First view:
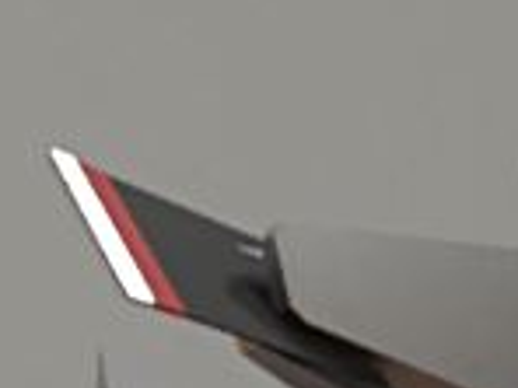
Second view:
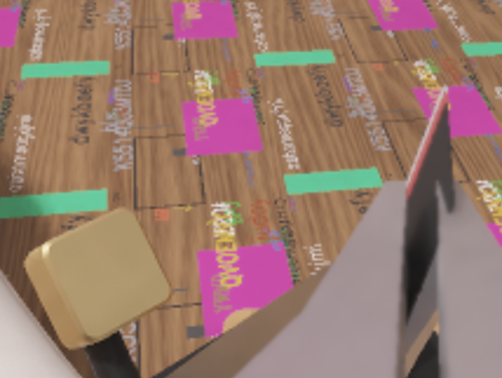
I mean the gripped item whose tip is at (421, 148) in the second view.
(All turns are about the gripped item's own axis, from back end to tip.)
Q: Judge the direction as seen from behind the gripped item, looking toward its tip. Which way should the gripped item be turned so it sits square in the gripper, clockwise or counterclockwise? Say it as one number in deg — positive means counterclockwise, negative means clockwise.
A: 20
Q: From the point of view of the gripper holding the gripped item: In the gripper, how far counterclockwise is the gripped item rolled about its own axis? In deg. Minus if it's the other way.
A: -20
